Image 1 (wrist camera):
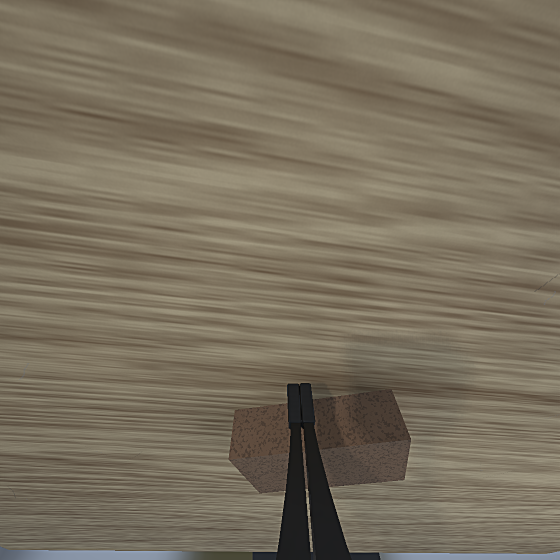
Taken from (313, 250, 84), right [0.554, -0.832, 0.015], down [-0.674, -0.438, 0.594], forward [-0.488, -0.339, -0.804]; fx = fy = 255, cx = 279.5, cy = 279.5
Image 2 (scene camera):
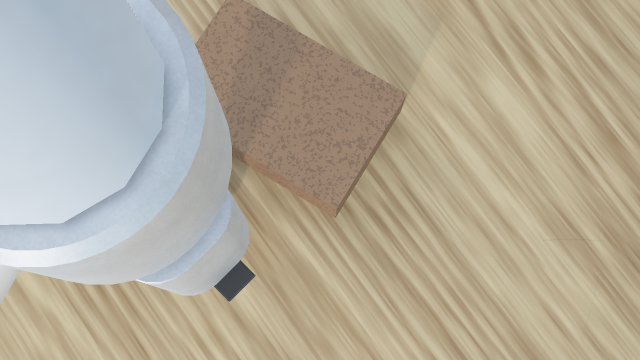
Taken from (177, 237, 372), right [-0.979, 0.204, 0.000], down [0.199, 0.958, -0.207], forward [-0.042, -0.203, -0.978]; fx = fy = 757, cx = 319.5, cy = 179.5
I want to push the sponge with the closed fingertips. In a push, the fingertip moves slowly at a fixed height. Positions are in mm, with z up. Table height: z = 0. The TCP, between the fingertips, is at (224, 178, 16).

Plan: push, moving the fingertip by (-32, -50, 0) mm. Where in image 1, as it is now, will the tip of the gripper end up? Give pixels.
(334, 436)

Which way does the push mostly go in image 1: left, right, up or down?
down

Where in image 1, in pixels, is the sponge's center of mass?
(320, 445)

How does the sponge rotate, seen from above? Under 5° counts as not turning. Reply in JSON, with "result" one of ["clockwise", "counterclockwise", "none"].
{"result": "clockwise"}

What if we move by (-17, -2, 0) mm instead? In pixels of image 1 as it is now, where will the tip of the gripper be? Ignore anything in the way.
(282, 403)

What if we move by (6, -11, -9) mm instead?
(321, 371)
